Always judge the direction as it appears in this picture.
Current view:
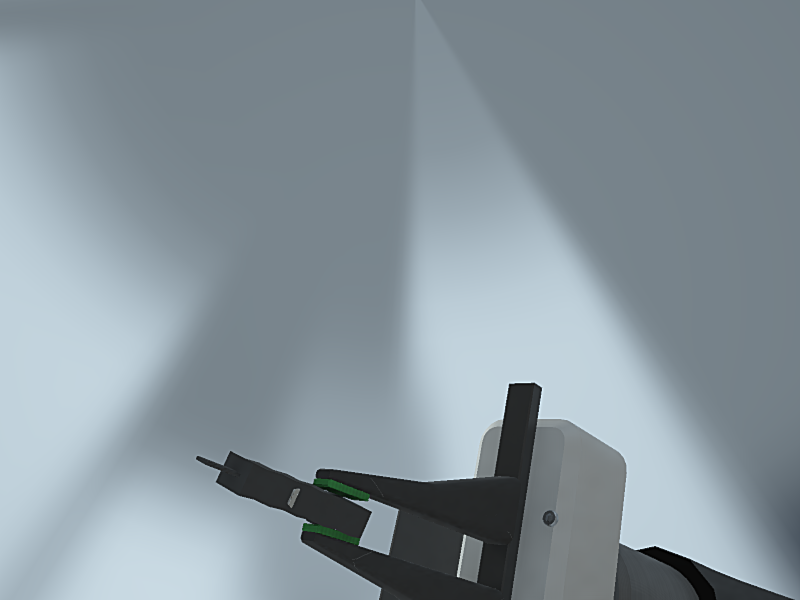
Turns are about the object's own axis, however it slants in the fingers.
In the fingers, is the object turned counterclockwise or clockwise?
clockwise
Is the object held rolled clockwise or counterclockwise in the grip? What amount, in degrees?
15° clockwise
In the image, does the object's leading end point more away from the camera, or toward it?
toward
